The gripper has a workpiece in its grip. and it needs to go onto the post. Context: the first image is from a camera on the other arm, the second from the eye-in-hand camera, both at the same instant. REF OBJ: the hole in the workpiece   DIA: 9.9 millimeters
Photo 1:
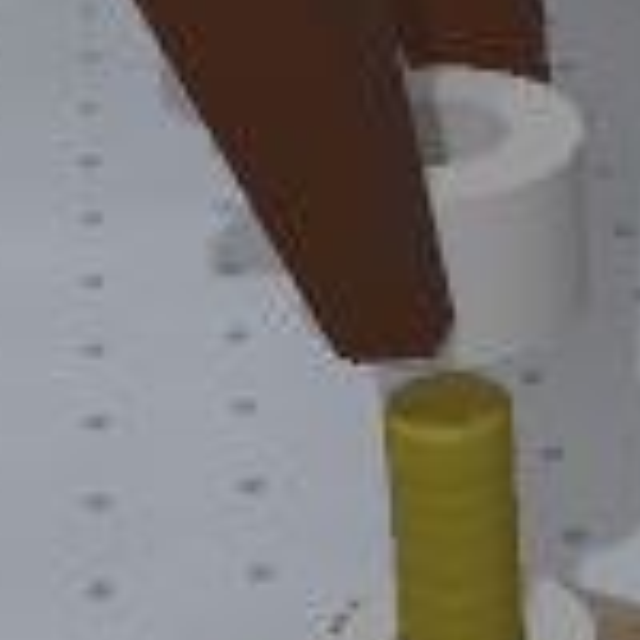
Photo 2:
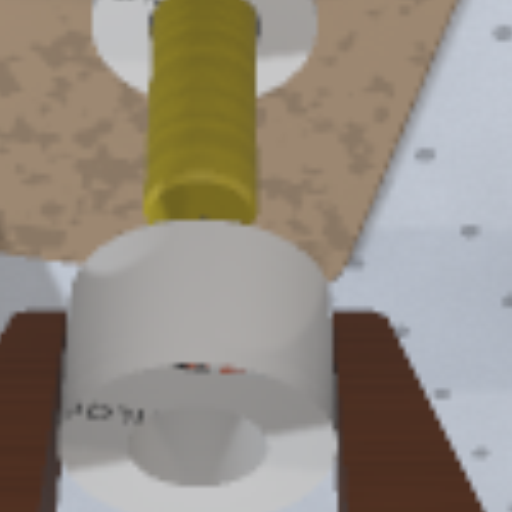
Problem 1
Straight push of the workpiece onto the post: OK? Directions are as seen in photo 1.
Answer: Yes. It's lined up and straight, so push it straight on.
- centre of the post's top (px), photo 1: [446, 399]
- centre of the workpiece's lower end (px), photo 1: [444, 298]
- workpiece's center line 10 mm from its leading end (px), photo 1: [435, 167]
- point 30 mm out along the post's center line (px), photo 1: [422, 2]
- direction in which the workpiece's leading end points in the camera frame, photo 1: [-0.01, 0.85, 0.52]
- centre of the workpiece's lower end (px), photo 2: [200, 300]
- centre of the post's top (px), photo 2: [200, 215]
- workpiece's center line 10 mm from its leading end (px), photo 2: [198, 415]
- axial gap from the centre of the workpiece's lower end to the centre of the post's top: 8.1 mm
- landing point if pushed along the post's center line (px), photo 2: [202, 216]
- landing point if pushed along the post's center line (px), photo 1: [450, 399]
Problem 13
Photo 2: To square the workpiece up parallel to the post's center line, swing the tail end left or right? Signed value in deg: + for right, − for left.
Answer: 0.1
